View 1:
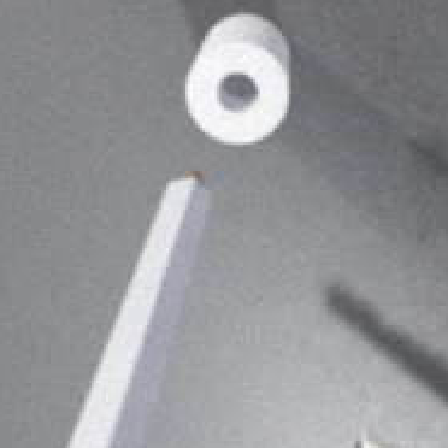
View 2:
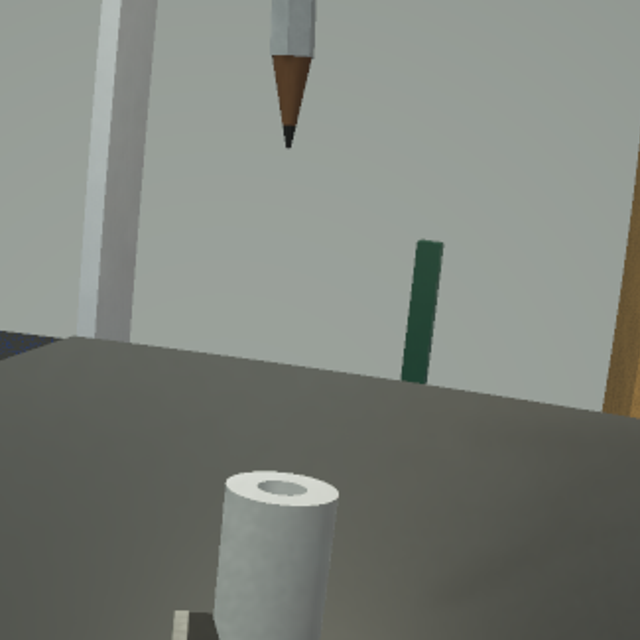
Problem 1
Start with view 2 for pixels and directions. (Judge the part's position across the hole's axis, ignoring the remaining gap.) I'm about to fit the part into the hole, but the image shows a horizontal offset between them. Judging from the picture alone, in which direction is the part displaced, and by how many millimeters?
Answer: Left, 5.7 mm.
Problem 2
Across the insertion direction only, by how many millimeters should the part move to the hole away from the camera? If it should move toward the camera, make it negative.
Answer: -2.0 mm
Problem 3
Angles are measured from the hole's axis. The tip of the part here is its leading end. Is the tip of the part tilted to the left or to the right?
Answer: The tip is tilted to the right.
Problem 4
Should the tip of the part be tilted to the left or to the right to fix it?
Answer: The tip should be tilted to the left.
